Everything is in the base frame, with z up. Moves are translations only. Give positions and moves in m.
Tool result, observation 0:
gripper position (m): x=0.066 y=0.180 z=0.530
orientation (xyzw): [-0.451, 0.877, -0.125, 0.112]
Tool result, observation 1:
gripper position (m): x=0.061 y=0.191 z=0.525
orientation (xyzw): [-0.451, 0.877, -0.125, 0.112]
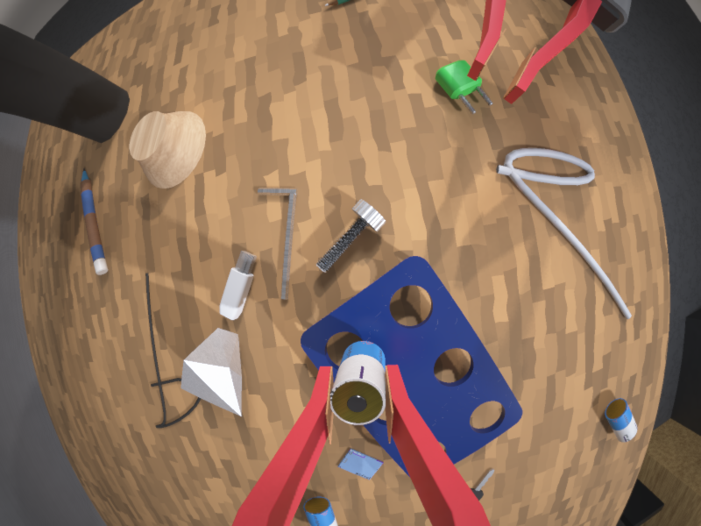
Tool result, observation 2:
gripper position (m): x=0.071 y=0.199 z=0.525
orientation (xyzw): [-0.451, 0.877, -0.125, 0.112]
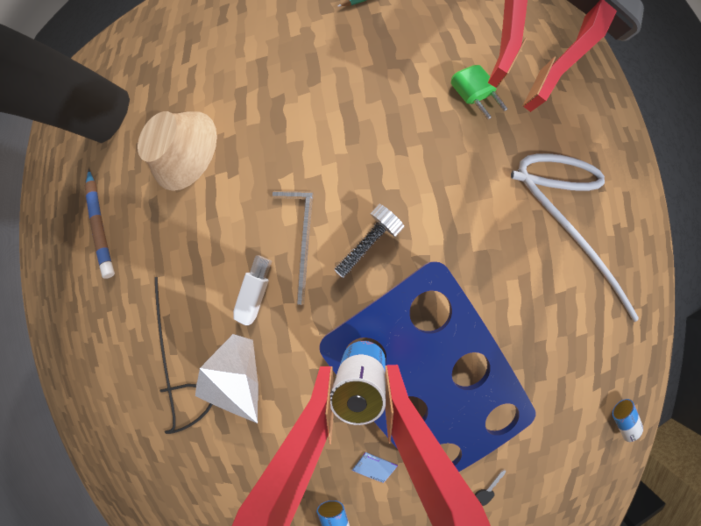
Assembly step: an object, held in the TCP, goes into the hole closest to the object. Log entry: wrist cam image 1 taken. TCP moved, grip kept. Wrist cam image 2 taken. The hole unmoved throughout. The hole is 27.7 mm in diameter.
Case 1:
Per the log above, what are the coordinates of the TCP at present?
x=0.071 y=0.199 z=0.525

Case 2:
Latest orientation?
[-0.451, 0.877, -0.125, 0.112]

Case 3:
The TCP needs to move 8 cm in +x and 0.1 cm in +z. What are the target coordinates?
x=0.151 y=0.199 z=0.526
